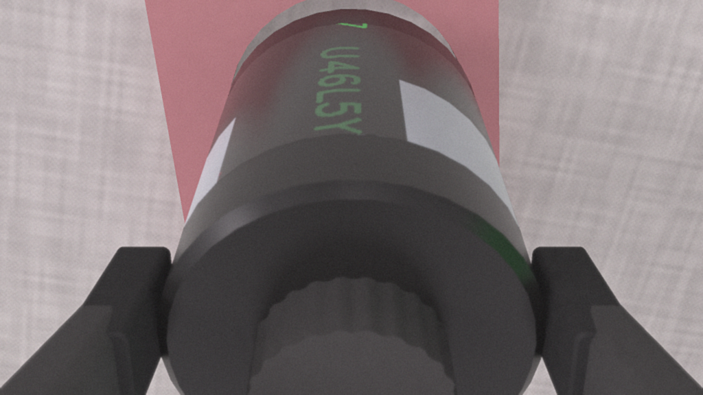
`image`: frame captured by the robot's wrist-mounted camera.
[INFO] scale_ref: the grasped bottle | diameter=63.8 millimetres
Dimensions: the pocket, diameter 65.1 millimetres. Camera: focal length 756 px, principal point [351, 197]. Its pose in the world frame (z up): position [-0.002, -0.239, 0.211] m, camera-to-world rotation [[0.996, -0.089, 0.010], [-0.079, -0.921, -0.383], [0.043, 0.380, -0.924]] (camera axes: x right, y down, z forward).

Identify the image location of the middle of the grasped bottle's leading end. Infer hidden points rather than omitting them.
[351, 128]
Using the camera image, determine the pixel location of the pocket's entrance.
[349, 114]
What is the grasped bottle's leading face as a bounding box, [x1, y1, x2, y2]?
[233, 14, 467, 225]
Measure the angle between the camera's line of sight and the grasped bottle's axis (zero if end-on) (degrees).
27°
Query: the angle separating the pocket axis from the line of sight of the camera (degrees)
16°
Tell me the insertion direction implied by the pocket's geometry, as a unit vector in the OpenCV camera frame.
[-0.04, -0.38, 0.92]
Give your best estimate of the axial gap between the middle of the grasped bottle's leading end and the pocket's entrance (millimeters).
14 mm
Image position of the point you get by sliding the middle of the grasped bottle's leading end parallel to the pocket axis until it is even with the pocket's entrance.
[349, 113]
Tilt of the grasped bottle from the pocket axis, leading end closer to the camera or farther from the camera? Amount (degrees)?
closer, 9°
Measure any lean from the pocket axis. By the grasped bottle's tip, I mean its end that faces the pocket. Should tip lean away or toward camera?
away
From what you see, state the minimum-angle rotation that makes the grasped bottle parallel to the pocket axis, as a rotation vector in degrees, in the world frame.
[-9, 3, 0]
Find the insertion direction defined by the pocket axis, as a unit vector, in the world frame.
[0.00, 0.00, -1.00]
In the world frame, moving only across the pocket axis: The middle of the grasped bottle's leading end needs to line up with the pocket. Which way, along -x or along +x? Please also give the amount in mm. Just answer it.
0 mm
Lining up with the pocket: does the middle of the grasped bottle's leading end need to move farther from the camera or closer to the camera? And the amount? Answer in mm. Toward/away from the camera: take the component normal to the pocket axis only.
0 mm
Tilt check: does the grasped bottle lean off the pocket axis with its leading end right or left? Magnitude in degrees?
right, 4°
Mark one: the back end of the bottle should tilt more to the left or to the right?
right
